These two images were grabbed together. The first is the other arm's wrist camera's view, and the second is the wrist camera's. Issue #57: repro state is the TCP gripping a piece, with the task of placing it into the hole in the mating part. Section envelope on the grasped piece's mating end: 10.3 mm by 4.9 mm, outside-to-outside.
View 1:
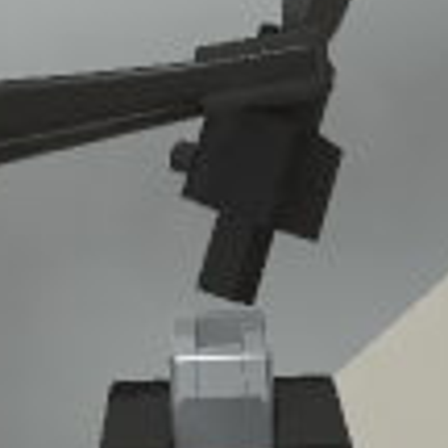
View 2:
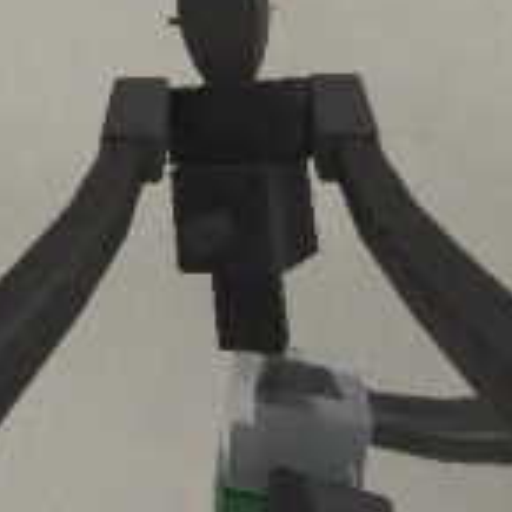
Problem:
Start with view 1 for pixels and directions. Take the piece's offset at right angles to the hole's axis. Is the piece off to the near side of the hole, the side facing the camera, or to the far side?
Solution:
far
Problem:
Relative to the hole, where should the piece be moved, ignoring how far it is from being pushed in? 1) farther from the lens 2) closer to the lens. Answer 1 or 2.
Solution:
2
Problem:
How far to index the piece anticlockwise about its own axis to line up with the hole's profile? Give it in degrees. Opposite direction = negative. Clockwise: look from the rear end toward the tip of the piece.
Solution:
28
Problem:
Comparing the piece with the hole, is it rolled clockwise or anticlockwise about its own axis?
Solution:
clockwise
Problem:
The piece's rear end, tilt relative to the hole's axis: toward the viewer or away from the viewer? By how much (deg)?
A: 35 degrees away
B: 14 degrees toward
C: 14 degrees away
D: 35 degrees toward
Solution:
C
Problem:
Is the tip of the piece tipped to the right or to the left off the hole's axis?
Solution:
left
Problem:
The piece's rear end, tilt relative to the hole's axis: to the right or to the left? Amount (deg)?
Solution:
right, 20 degrees
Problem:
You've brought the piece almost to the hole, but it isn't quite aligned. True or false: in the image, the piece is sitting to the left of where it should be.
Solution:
False
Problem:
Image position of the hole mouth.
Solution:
[218, 331]
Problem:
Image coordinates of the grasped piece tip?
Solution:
[226, 298]
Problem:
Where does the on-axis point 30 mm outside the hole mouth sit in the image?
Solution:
[207, 99]
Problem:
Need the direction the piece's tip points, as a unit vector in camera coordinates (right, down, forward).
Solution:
[-0.30, 0.94, -0.15]
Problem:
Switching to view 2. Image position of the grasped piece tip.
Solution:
[258, 347]
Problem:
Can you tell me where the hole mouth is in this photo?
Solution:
[300, 377]
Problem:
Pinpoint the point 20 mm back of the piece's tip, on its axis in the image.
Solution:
[242, 192]
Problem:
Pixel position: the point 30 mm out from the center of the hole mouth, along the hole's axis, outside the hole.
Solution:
[329, 168]
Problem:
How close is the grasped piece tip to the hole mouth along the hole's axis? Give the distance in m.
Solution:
0.002 m
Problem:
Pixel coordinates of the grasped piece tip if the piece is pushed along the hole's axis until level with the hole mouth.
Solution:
[256, 363]
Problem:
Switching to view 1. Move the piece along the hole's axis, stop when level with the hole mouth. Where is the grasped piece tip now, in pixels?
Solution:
[227, 316]
